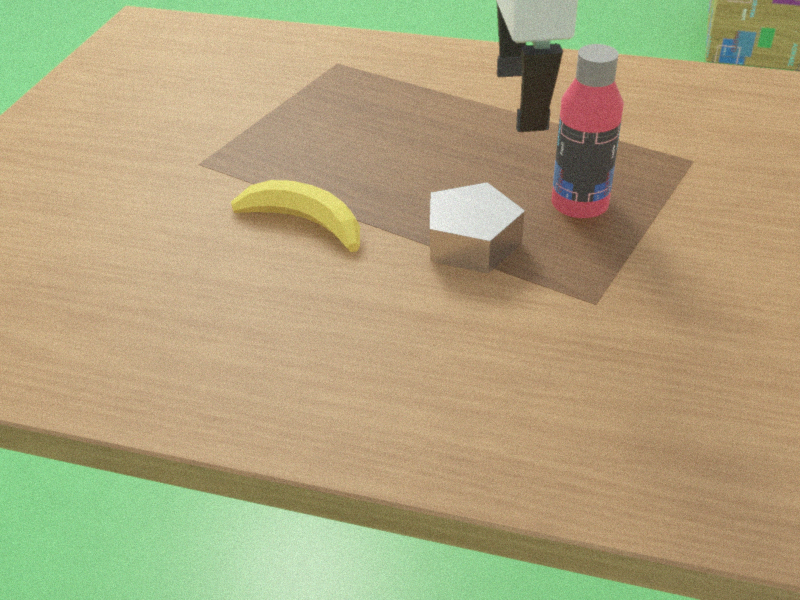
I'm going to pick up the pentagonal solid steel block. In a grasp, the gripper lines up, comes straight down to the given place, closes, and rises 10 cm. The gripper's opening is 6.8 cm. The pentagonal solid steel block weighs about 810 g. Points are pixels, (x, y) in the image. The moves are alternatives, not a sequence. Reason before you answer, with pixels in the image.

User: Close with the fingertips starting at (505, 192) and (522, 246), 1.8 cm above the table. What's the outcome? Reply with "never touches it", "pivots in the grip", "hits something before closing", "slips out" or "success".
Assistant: Way in: clear.
The fingers overlap it by 1.2 cm from their tips.
They meet a corner or a slope.
That's too steep for friction to hold.
Answer: slips out

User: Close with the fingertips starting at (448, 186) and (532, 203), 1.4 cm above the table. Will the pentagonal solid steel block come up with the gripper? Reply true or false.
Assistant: Way in: clear.
The fingers overlap it by 1.6 cm from their tips.
They meet a corner or a slope.
That's too steep for friction to hold.
Answer: false
